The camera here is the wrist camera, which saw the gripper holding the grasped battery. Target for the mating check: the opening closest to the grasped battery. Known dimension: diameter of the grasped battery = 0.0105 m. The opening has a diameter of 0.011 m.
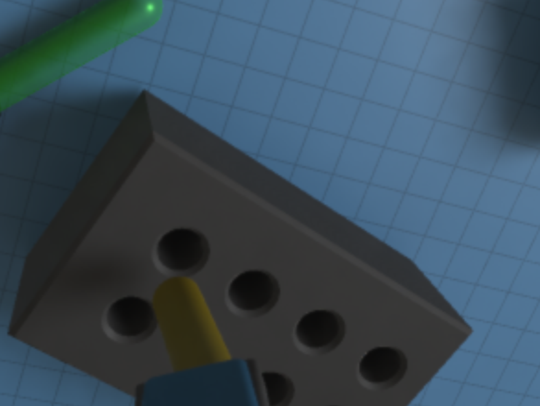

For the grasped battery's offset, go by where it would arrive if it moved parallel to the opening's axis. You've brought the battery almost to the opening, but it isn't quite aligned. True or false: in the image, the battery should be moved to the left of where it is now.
False
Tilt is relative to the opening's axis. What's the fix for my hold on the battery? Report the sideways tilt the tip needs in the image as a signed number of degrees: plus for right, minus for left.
7°
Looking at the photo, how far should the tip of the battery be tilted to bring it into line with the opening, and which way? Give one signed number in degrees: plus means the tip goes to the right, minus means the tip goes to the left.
7°
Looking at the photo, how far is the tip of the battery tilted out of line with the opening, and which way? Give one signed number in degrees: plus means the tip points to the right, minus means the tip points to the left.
-7°
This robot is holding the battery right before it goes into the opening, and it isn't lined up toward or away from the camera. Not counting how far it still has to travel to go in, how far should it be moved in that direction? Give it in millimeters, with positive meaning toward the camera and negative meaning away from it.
+3.9 mm
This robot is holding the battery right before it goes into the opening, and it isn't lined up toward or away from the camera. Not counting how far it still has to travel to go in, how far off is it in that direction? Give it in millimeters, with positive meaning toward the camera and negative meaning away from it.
-3.9 mm
